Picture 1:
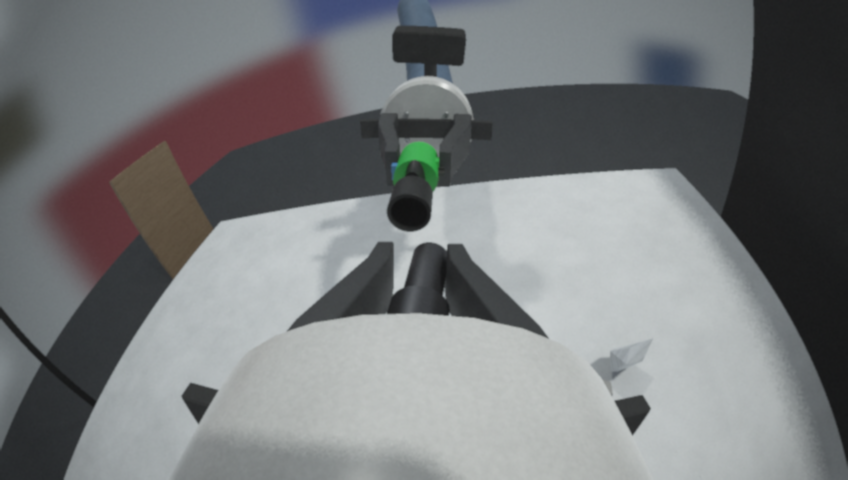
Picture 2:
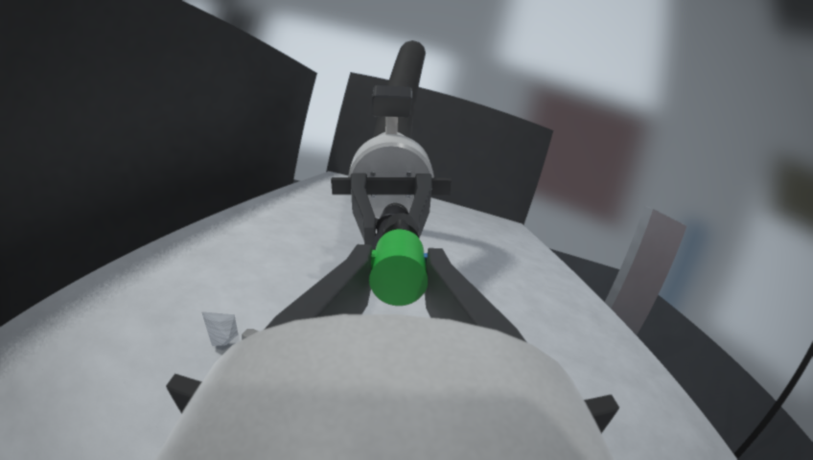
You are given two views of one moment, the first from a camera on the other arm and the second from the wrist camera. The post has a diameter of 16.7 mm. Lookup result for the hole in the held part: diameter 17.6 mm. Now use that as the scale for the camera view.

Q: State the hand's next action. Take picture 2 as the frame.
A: Swing the held part's back end 5 degrees to the left, pivoting on its leading end. Shift the held part 7 mm to the left and 18 mm away from the viewer. Then slide it straight on.
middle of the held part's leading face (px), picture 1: [408, 213]
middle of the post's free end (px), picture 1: [430, 256]
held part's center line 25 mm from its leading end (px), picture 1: [413, 189]
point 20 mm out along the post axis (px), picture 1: [435, 232]
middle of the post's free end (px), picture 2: [384, 243]
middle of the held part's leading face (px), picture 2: [401, 229]
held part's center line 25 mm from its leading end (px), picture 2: [400, 244]
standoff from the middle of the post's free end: 11 mm
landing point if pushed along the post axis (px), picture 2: [402, 223]
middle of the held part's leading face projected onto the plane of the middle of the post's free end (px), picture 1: [404, 226]
